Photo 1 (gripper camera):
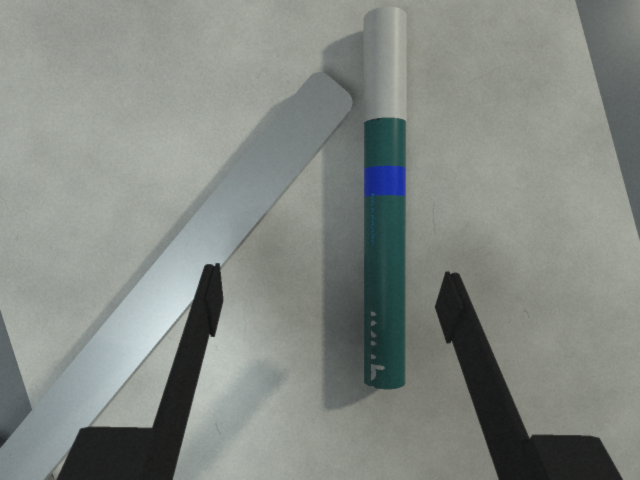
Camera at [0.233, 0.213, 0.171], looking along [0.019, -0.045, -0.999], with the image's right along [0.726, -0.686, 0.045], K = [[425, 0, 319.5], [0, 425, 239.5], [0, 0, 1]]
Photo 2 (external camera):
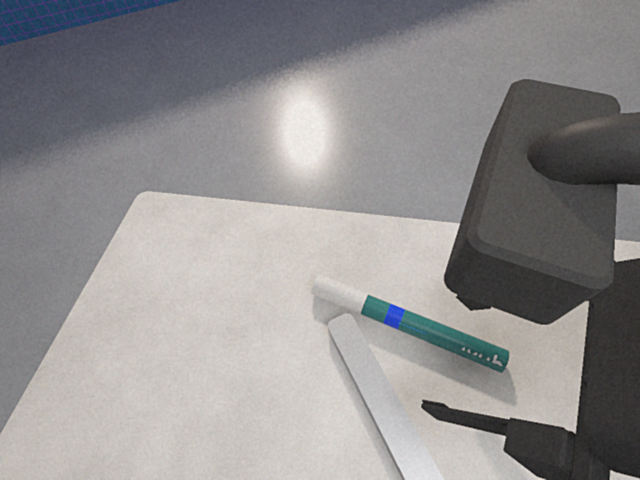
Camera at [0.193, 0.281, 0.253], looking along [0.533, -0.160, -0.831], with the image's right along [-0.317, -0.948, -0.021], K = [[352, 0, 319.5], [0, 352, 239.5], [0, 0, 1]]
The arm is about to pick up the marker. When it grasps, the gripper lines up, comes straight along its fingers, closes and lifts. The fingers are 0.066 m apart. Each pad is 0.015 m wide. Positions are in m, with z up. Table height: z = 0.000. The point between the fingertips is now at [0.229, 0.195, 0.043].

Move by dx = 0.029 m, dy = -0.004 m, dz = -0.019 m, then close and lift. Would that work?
No

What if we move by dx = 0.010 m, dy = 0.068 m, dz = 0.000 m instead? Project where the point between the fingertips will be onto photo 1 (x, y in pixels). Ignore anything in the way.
[200, 96]

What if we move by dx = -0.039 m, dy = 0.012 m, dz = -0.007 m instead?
[214, 338]

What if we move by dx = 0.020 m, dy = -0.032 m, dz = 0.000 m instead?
[452, 315]

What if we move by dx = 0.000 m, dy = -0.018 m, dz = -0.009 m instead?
[368, 322]
